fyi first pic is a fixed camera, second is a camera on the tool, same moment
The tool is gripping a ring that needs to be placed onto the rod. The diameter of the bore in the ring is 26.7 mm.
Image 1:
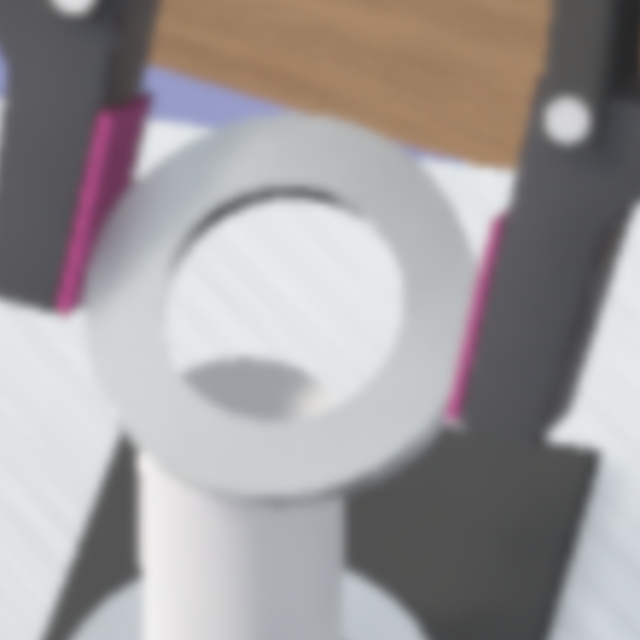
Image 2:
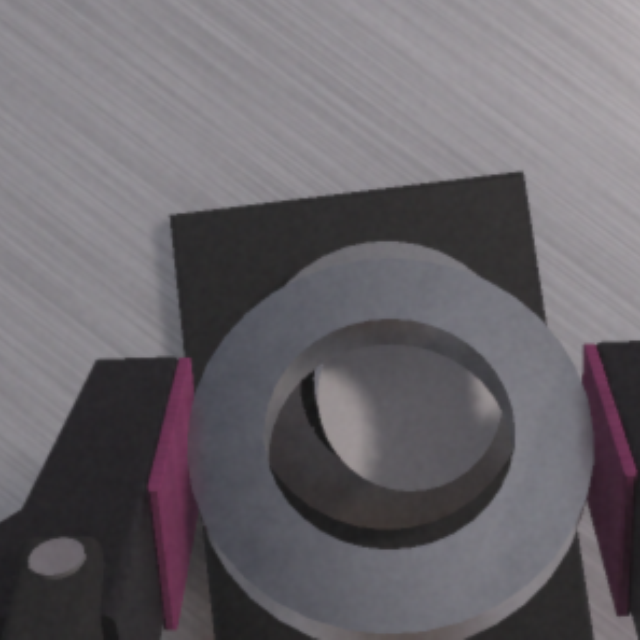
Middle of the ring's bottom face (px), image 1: (287, 317)
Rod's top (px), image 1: (241, 425)
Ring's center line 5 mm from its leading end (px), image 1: (281, 304)
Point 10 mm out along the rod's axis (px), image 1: (240, 359)
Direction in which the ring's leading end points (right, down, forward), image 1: [0.02, 0.39, 0.92]
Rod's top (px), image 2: (410, 395)
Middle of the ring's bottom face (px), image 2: (390, 450)
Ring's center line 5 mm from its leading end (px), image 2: (389, 429)
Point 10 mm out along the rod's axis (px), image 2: (418, 399)
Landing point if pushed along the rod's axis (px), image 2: (382, 441)
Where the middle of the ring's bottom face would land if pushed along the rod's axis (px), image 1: (287, 400)

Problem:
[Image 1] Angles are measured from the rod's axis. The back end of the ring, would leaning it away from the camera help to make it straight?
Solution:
Yes

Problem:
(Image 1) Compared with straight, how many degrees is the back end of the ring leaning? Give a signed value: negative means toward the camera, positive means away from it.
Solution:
-30°

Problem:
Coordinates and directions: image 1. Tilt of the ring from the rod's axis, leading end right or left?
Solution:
Right

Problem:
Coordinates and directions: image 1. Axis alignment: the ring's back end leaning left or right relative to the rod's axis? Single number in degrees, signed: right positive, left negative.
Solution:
-7

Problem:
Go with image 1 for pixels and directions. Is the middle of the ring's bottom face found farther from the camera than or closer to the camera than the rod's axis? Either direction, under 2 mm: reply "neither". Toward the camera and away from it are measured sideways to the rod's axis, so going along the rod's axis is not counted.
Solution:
Farther

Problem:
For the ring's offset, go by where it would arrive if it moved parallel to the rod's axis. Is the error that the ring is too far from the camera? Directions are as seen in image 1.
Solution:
Yes

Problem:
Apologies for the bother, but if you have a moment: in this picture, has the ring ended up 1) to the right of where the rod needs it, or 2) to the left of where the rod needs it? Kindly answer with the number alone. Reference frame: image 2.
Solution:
2
